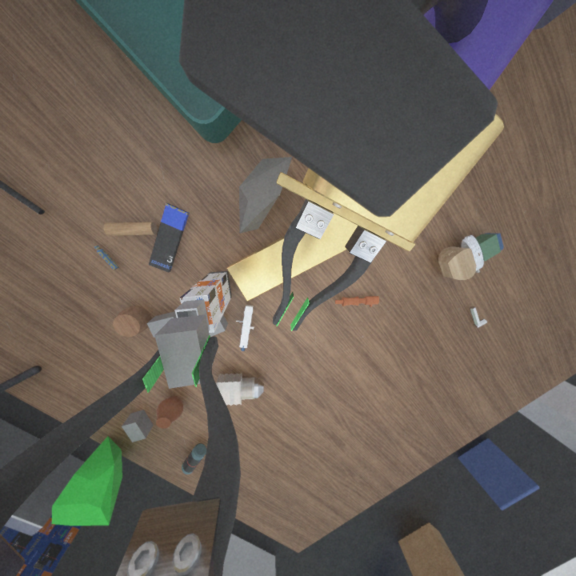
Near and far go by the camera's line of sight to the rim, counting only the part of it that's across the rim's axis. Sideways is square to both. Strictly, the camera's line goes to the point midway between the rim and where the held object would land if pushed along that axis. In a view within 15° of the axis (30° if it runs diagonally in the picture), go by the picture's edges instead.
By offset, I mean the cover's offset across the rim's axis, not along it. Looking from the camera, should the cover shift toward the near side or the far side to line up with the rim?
Far side
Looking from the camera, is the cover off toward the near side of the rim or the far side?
Near side
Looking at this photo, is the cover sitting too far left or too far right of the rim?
It's sitting too far right.
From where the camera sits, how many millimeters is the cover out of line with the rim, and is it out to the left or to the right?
7.0 mm, to the right
